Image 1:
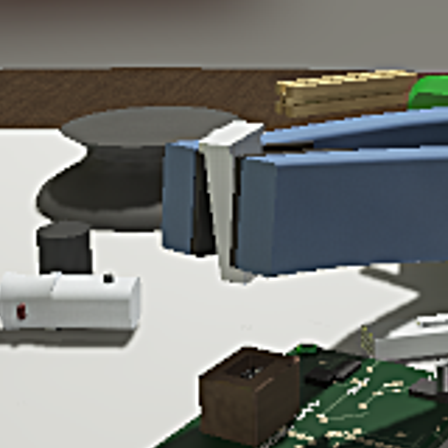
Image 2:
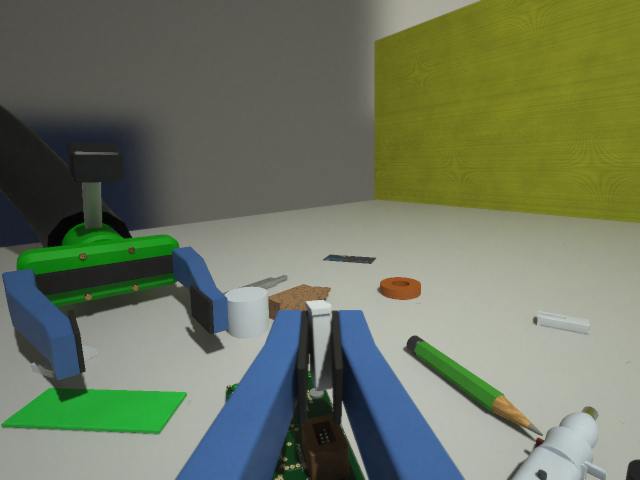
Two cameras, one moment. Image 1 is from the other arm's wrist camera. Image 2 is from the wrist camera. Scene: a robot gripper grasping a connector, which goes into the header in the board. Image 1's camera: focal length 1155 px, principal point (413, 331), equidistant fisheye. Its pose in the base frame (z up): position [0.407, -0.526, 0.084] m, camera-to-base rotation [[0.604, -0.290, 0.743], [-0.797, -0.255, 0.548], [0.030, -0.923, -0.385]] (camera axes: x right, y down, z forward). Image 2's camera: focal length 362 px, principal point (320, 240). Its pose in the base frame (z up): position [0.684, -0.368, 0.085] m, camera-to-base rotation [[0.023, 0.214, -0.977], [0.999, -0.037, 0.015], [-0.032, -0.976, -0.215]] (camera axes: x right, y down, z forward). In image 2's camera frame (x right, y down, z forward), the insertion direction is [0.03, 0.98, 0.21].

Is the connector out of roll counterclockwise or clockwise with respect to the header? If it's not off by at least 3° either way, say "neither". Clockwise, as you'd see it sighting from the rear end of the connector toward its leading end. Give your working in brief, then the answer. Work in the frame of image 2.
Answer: Across its leading end, its midline runs from (313, 384) to (330, 382)
Matched to the header, that would run from (313, 384) to (329, 382)
So it's rolled about 1° clockwise
=> neither

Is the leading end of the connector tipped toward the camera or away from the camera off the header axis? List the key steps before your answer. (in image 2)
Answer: If it were straight, the connector would be seen about 56° from end-on
It's seen about 64° from end-on
Its rear end leans 64 - 56 = 8° away from the camera, so its leading end points toward the camera
=> Toward

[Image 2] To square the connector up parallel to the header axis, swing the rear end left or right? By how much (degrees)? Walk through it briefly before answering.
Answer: Leading end at (321, 383)
20 mm back along its center line: (319, 331)
If it were straight, that would be at (319, 334)
The difference has a component of 0.7 px left
At about 2.75 px/mm, that's 0.7 / 2.75 = 0.3 mm
Its rear end leans asin(0.3 / 20) = 1° that way, so its leading end points right
=> Right, 1°

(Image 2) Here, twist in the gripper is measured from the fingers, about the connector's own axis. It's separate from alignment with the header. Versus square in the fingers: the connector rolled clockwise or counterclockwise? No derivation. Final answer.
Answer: Counterclockwise
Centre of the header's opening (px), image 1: (249, 366)
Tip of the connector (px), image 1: (247, 271)
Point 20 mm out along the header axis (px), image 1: (247, 276)
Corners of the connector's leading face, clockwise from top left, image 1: (219, 280), (249, 258), (275, 263), (246, 286)
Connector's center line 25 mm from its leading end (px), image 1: (234, 157)
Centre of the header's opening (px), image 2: (323, 432)
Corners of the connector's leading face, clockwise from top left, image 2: (310, 378), (326, 375), (333, 389), (316, 391)
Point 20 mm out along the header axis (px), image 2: (322, 386)
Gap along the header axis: 21.1 mm
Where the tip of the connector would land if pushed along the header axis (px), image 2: (323, 432)
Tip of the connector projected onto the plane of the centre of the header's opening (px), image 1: (250, 366)

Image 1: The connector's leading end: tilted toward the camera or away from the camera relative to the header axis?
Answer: Away

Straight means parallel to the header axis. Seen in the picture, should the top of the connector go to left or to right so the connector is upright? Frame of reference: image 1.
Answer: right
